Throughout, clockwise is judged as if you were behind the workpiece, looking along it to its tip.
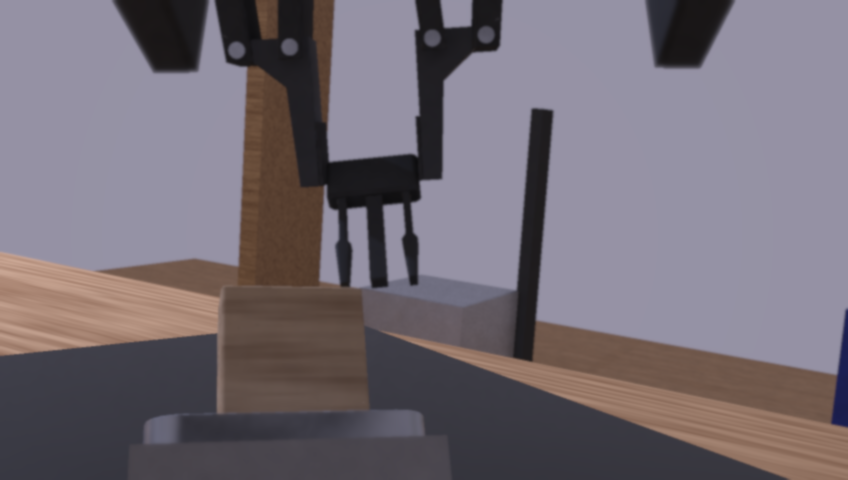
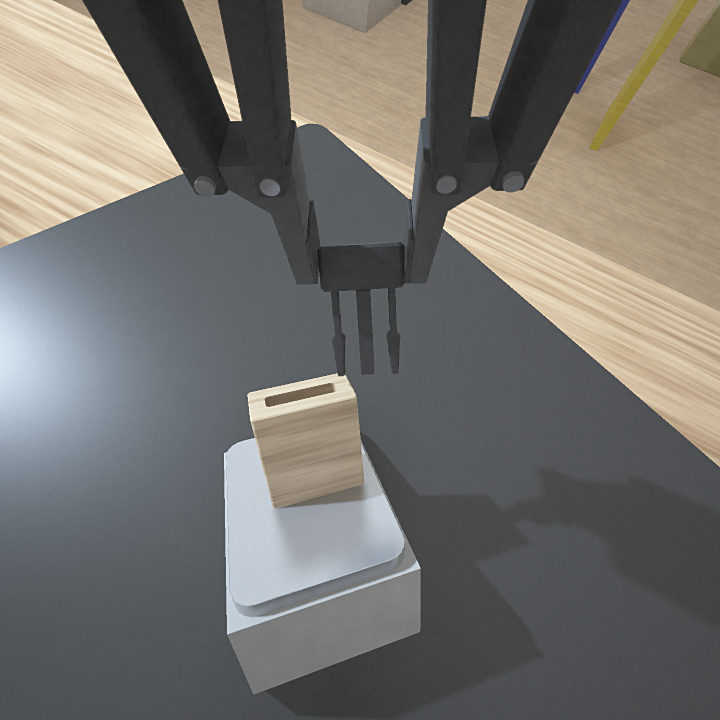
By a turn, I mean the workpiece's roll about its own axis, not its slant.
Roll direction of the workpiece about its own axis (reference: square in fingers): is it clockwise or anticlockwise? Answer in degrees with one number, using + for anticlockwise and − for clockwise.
0
